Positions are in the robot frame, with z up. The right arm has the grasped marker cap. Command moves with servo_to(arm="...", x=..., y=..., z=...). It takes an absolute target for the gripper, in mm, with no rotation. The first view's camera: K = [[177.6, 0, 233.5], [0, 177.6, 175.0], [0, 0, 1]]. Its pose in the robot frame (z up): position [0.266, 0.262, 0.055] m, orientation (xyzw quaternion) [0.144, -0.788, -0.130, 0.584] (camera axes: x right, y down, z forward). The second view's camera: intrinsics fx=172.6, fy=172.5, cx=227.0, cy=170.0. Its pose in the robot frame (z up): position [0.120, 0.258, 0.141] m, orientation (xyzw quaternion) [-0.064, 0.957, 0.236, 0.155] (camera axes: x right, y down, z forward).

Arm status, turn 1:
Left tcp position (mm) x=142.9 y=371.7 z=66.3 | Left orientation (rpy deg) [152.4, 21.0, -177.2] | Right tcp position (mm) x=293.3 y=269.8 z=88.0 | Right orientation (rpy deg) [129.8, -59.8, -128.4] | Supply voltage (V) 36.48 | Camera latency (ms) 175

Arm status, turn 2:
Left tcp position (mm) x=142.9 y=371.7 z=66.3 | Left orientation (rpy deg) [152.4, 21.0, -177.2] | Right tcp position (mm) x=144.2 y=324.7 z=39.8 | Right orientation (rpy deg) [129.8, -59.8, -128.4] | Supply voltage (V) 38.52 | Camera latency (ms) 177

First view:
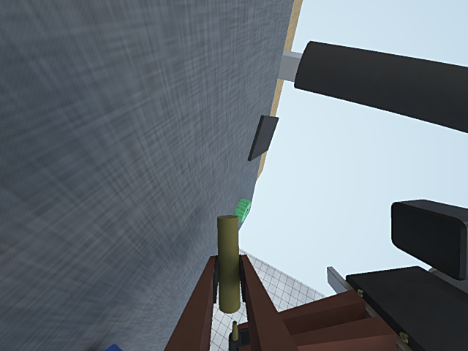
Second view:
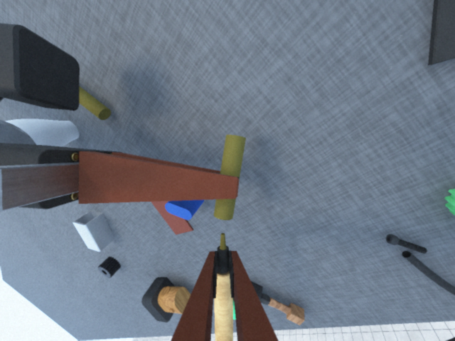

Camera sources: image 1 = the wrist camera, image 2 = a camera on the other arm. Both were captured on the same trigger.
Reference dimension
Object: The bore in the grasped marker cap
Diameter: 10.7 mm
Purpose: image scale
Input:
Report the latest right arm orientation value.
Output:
[129.8, -59.8, -128.4]
